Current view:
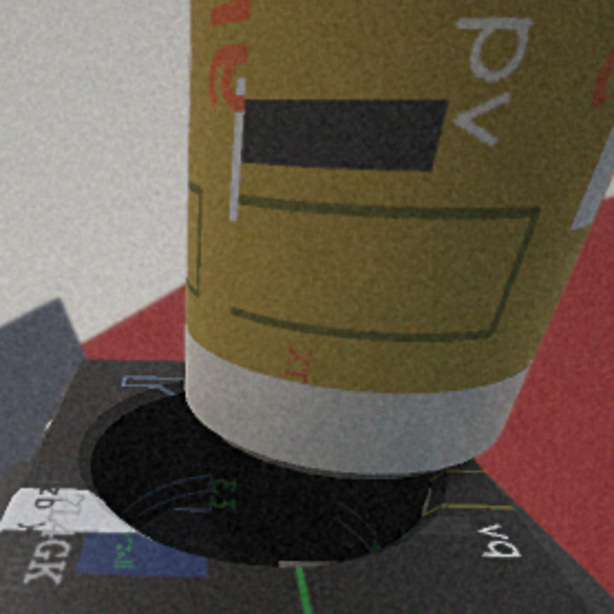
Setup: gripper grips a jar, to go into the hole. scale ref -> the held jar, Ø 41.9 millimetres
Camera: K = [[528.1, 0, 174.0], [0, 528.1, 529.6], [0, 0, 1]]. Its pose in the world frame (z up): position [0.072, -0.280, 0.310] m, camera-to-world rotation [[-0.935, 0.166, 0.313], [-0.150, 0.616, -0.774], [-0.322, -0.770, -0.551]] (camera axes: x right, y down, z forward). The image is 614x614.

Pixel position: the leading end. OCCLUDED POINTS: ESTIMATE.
(332, 405)
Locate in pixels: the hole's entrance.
(256, 446)
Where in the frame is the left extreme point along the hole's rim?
(100, 426)
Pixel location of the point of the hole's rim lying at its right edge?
(433, 468)
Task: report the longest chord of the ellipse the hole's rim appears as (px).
346
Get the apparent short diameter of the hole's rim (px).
176
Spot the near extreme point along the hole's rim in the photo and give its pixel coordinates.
(228, 552)
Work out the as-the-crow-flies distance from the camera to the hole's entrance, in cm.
7.0 cm
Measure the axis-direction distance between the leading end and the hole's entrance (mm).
1.3
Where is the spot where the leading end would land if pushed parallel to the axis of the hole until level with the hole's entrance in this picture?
(331, 414)
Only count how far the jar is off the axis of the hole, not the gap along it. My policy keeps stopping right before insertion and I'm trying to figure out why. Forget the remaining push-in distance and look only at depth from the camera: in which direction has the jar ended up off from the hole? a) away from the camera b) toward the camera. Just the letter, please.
a
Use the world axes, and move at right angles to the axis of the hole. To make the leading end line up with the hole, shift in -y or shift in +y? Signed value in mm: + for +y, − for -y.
10.9
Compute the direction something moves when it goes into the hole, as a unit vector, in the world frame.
[0.33, -0.01, -0.94]
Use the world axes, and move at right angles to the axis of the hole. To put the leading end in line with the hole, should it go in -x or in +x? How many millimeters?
9.7 mm +x
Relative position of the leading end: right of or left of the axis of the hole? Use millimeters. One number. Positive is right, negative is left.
9.1
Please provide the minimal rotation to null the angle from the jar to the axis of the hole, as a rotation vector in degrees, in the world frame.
[0, 0, 0]
